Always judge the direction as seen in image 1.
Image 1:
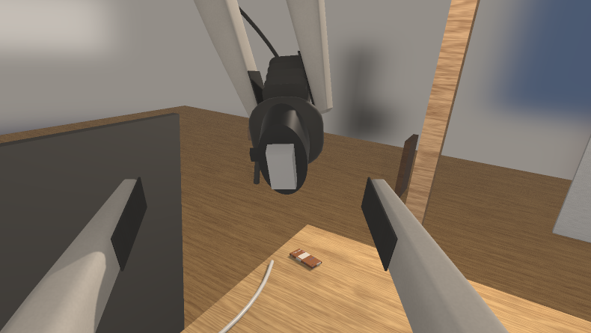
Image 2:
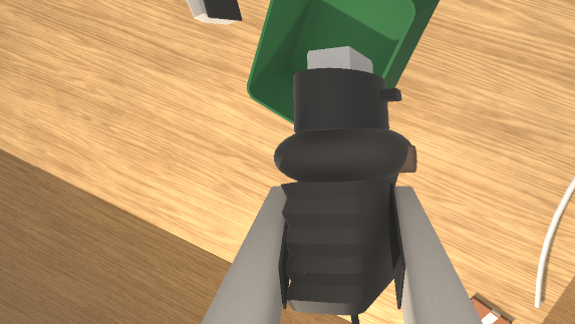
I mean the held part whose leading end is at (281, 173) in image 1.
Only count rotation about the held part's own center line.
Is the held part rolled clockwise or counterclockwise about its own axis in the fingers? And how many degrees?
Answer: 19 degrees clockwise
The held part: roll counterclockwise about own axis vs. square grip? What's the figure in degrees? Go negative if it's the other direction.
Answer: -19
